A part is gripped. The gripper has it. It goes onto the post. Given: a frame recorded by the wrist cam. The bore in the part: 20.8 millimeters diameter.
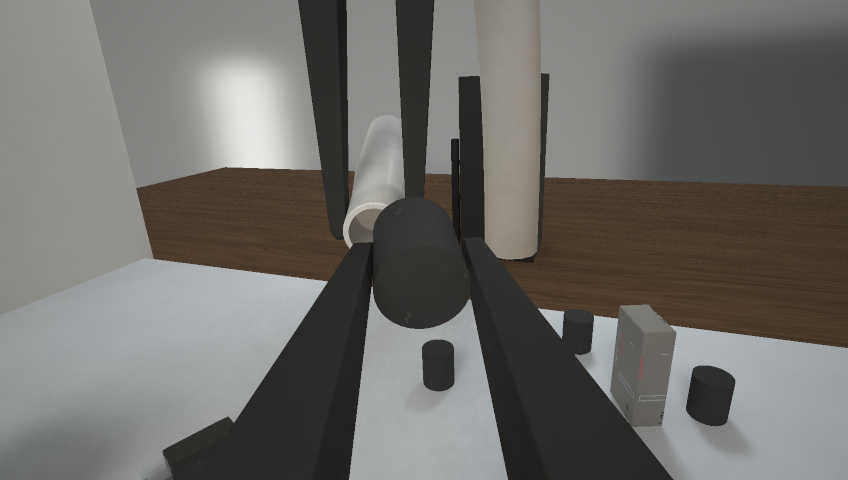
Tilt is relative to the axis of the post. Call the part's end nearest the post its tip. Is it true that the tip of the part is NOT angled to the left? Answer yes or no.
no
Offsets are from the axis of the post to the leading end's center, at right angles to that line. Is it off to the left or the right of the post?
right
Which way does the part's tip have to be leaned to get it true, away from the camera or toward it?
Away
